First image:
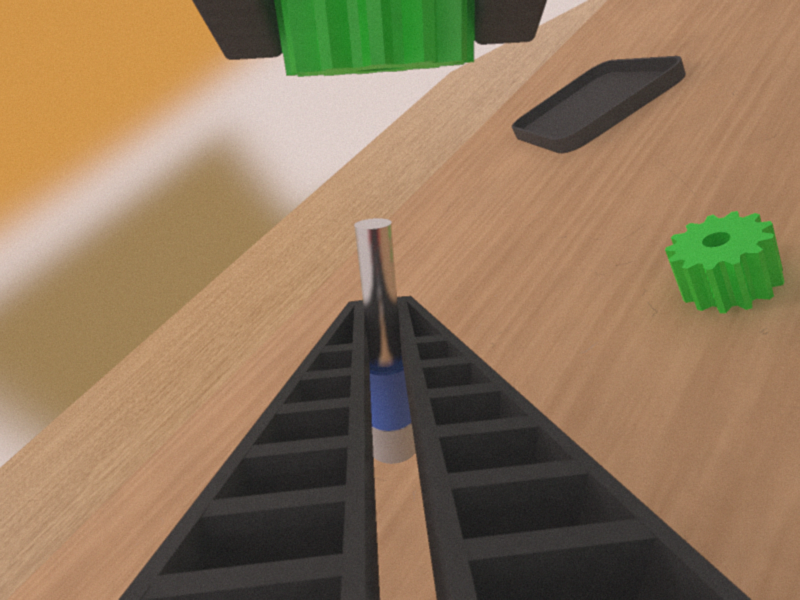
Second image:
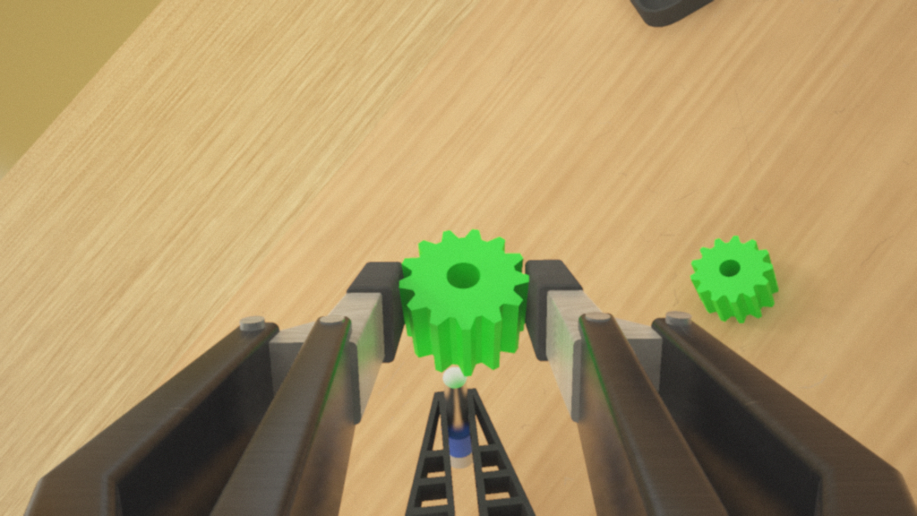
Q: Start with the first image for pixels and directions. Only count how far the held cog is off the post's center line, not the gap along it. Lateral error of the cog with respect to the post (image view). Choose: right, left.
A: Right
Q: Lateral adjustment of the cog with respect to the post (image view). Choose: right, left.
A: Left
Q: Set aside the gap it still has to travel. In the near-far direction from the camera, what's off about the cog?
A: It's too far from the camera.
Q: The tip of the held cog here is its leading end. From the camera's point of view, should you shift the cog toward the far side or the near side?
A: The near side
